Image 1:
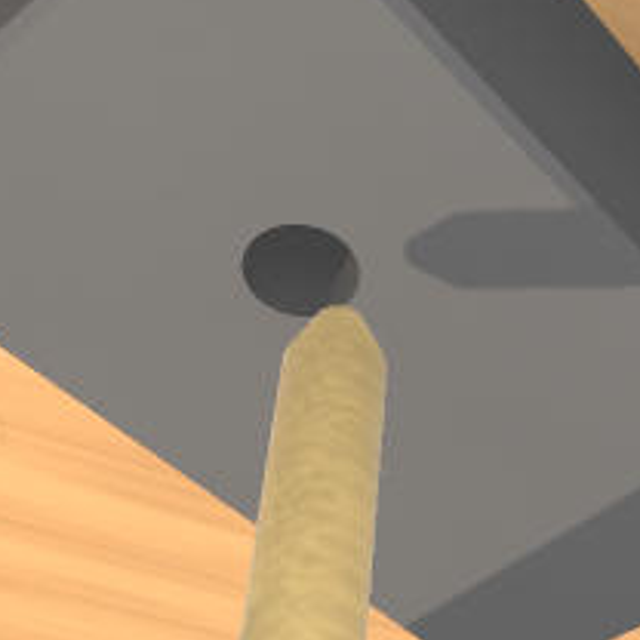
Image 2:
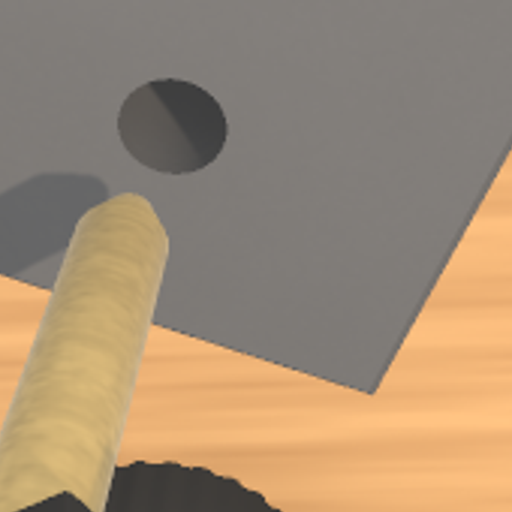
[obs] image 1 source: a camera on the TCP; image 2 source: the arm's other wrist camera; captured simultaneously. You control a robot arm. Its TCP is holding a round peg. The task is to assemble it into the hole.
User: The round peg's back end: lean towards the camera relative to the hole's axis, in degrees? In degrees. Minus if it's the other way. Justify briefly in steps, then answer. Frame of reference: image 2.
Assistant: Leading end at (130, 212)
30 mm back along its center line: (53, 463)
If it were straight, that would be at (65, 473)
The difference has a component of 7.6 px closer to the camera
At about 11.21 px/mm, that's 7.6 / 11.21 = 0.7 mm
Its back end leans asin(0.7 / 30) = 1° that way, so its leading end points farther from the camera
Answer: 1
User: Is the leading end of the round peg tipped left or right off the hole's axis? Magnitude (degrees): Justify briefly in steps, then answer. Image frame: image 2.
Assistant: Leading end at (130, 212)
30 mm back along its center line: (53, 463)
If it were straight, that would be at (65, 473)
The difference has a component of 14.6 px left
At about 15.76 px/mm, that's 14.6 / 15.76 = 0.9 mm
Its back end leans asin(0.9 / 30) = 2° that way, so its leading end points right
Answer: Right, 2°
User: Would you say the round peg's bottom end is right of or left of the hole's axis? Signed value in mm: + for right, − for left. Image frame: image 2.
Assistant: -1.8
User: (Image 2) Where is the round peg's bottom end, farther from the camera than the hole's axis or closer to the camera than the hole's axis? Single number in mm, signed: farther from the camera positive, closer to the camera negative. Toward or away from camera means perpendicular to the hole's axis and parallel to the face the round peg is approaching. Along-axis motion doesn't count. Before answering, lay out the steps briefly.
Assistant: Image 2: leading end at (130, 212), hole at (172, 127)
Image 1: leading end at (339, 324), hole at (301, 272)
Let g be the gap along the axis, d the offset away from image 2's camera, and s the offset to the right in image 2
s ≈ -1.8 mm
In image 2 it looks 7.6 mm out along the axis: 0.51 g + 0.86 d + 0.01 s = 7.6
In image 1 it looks 3.4 mm out along the axis: 0.63 g - 0.67 d - 0.4 s = 3.4
Solving: g = 8.4 mm, d = 3.9 mm
Answer: 3.9
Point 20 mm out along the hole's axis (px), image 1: (270, 447)
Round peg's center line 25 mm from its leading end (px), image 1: (308, 591)
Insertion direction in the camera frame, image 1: [-0.01, -0.69, 0.72]
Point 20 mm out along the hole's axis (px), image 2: (142, 263)
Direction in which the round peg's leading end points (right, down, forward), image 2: [0.09, -0.51, 0.86]
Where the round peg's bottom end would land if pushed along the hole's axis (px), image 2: (143, 159)
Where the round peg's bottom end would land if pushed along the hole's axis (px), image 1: (349, 256)
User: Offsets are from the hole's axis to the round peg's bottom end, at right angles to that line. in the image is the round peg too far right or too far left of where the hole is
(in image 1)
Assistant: too far right
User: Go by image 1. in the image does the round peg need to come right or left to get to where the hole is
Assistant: left
